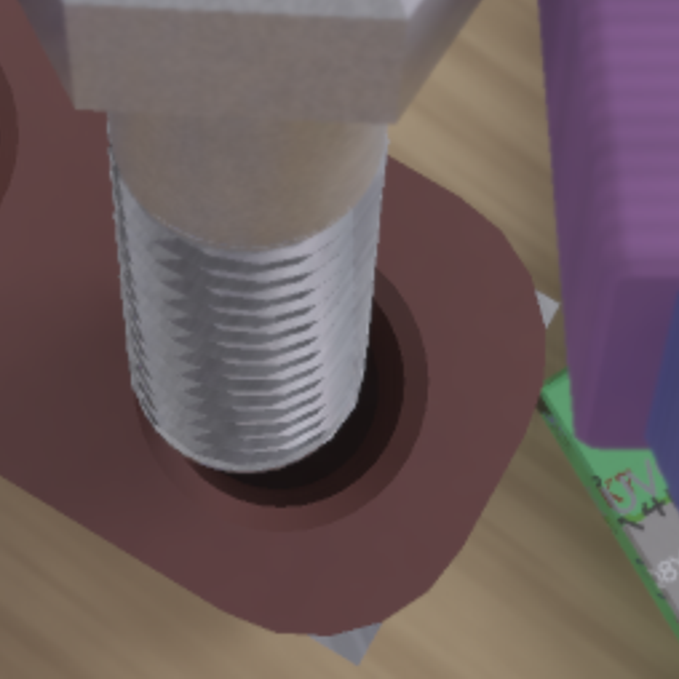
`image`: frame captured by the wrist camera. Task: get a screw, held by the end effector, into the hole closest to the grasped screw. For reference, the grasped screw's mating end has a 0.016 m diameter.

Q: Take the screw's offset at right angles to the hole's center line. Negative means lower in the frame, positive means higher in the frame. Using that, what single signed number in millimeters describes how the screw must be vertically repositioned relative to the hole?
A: -0.9 mm

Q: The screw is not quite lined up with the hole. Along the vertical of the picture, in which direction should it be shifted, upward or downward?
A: Downward

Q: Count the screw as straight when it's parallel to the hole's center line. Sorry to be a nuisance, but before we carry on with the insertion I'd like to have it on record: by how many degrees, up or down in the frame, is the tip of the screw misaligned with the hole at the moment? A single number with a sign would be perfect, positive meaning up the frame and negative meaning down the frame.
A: -21°

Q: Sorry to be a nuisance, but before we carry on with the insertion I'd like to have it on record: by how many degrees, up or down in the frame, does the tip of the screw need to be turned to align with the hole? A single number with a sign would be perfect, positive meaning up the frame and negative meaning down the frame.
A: +21°

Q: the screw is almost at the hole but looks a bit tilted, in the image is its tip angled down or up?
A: its tip is angled down.

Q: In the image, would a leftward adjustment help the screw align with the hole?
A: No
